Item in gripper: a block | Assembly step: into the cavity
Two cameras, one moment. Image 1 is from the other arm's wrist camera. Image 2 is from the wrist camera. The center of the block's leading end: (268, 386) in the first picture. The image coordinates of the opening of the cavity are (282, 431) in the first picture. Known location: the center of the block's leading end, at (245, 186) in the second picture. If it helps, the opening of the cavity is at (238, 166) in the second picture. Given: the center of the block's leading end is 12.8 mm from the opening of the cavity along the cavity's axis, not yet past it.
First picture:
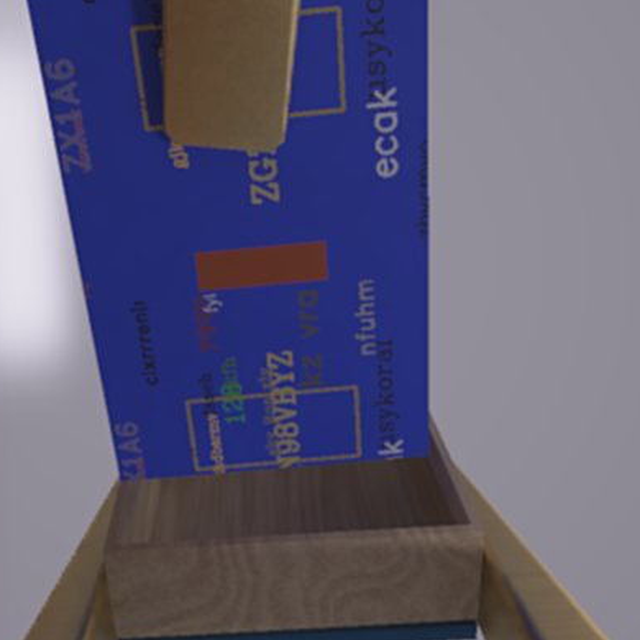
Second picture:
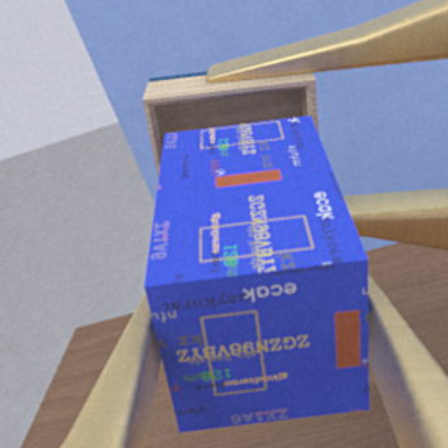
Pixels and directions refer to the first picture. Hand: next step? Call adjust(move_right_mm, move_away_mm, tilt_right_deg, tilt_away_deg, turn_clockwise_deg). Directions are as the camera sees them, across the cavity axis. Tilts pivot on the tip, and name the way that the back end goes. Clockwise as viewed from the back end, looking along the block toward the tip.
adjust(2.5, 2.1, 2, 1, 0)
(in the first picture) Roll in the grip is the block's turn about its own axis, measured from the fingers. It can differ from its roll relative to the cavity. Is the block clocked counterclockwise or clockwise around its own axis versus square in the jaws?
counterclockwise
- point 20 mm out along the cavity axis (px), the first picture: (278, 351)
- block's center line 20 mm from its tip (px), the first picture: (260, 302)
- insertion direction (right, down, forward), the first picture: [0.06, 0.94, 0.35]
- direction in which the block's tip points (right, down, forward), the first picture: [0.09, 0.93, 0.36]
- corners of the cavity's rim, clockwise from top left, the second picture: (153, 107), (306, 89), (315, 219), (177, 235)
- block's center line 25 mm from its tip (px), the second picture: (250, 224)
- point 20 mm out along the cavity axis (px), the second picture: (240, 191)
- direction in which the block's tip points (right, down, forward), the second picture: [-0.05, -0.45, 0.89]
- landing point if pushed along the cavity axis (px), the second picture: (244, 171)
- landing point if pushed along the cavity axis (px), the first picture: (271, 437)
